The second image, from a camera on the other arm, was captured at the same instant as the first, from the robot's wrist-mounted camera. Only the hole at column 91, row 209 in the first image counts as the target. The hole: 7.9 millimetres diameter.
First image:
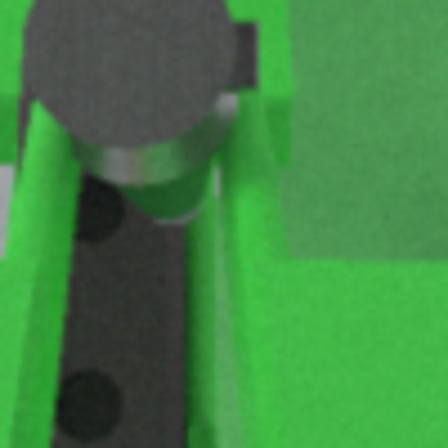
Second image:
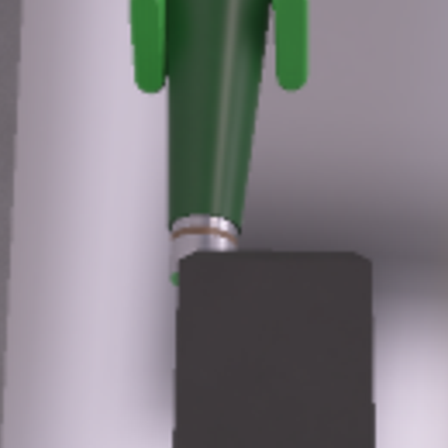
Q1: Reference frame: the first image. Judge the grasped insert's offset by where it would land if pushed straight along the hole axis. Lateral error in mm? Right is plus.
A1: 9.2 mm

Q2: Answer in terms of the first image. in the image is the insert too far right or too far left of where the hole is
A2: too far right

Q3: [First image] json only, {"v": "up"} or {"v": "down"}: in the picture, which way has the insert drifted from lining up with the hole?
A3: {"v": "up"}

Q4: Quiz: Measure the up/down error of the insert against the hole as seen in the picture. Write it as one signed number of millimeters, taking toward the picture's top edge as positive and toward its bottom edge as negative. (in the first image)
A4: +1.4 mm

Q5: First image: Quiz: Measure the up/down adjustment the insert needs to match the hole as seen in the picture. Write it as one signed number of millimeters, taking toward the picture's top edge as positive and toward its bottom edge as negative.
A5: -1.4 mm

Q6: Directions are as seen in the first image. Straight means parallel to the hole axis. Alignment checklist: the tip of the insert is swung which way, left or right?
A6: right

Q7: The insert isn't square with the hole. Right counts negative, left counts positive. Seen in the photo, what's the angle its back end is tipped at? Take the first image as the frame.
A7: 2°

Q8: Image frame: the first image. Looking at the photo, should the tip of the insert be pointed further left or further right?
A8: It should be pointed further left.
